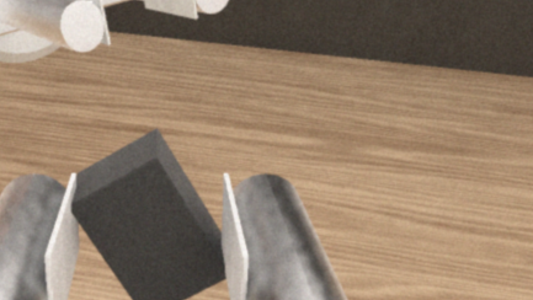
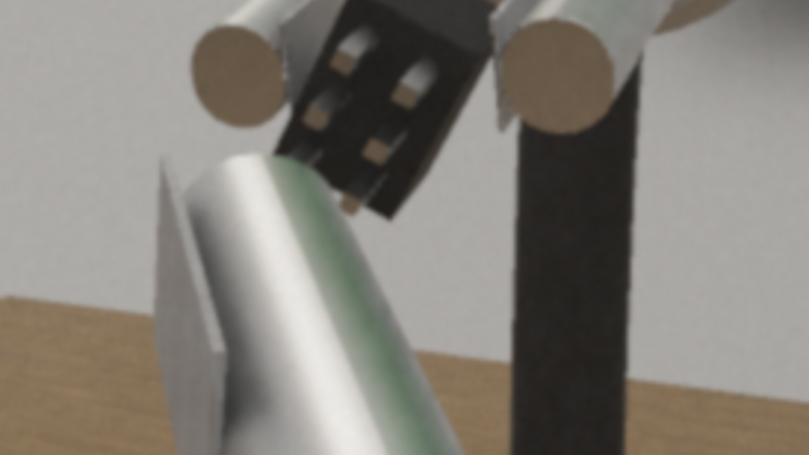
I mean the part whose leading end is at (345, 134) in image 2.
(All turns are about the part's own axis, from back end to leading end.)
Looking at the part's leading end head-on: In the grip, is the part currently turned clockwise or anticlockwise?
clockwise
